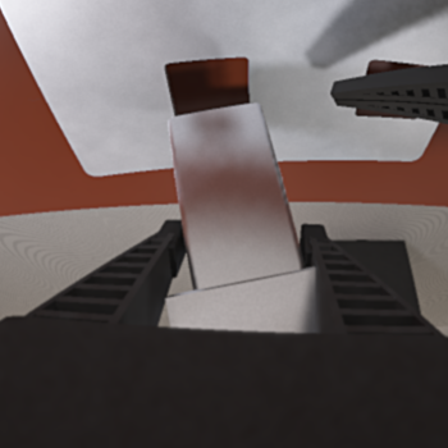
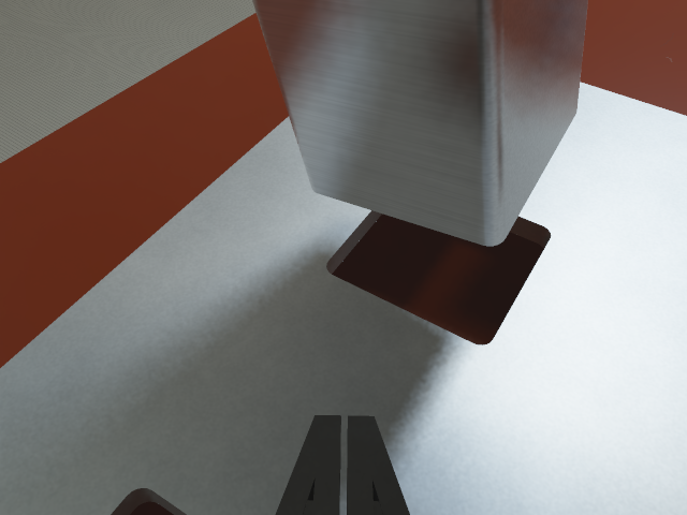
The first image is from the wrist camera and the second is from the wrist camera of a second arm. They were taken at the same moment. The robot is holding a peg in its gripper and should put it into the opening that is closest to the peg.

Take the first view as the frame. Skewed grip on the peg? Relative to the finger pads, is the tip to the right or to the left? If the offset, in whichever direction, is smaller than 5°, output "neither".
left
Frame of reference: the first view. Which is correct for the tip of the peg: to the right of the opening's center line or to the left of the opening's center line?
right
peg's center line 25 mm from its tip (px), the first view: (226, 179)
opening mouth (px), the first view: (209, 91)
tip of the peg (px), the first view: (216, 135)
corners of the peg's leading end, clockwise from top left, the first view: (168, 117), (259, 102), (256, 150), (181, 164)
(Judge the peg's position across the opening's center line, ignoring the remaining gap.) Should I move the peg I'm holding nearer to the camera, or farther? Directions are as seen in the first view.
I should move it nearer.
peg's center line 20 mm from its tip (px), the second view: (436, 66)
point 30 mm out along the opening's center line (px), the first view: (209, 130)
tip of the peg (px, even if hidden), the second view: (444, 150)
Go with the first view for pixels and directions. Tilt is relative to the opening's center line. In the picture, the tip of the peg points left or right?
left
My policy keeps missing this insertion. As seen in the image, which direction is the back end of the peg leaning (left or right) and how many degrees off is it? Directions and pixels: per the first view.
Right, 9 degrees
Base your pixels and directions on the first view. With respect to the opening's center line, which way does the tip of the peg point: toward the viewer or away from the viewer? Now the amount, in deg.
8° toward
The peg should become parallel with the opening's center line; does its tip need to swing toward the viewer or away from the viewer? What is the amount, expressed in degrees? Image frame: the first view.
8° away
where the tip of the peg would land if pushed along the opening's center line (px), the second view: (426, 254)
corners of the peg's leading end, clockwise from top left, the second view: (404, 76), (575, 110), (496, 248), (312, 190)
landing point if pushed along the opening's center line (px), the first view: (216, 93)
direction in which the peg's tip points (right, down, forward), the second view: [0.19, 0.63, 0.76]
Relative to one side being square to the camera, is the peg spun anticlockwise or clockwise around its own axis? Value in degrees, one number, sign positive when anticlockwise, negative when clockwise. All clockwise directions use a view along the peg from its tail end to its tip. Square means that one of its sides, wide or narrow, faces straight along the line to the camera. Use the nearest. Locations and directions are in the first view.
-3
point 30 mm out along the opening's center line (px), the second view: (460, 150)
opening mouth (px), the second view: (441, 249)
